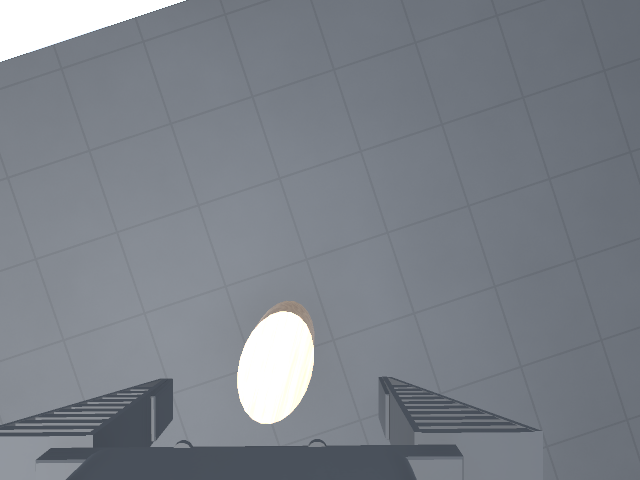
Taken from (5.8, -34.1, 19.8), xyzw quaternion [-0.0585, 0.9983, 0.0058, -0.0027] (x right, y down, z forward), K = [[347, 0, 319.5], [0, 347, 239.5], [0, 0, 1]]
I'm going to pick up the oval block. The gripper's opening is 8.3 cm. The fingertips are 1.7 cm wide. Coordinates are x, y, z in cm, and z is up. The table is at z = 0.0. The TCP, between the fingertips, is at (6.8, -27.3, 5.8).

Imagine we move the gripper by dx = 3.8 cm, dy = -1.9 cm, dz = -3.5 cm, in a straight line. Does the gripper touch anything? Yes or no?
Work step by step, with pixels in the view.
Path of the gripper's tip: (275, 397) to (214, 319)
Height above the table: 5.8 cm to 2.2 cm
After 4.8 cm, a finger hits the oval block at (306, 343).
Answer: Yes
